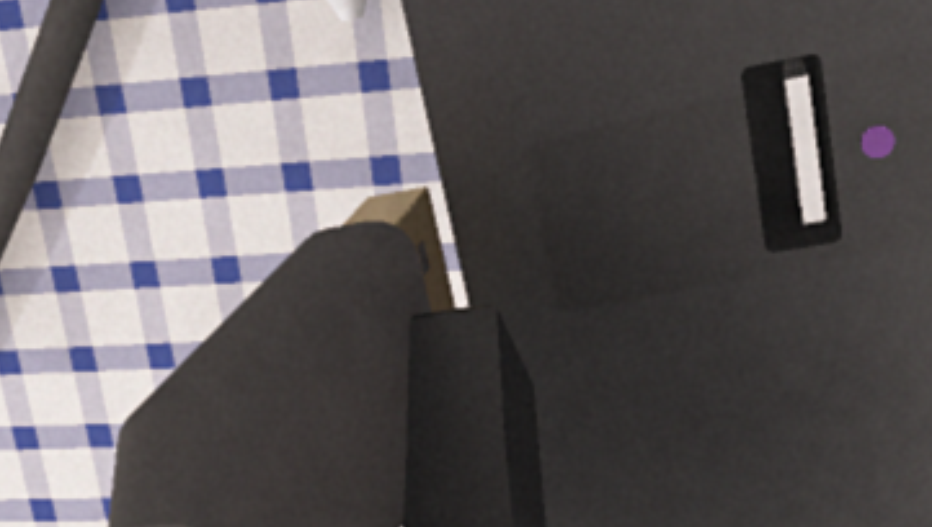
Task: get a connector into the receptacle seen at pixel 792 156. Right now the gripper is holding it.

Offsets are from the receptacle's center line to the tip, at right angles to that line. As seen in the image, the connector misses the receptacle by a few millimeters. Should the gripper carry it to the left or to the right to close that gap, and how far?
To the right, 21 mm
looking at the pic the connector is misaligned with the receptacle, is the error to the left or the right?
to the left
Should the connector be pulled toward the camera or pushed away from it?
pulled
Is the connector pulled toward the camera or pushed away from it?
pushed
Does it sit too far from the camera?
Yes.
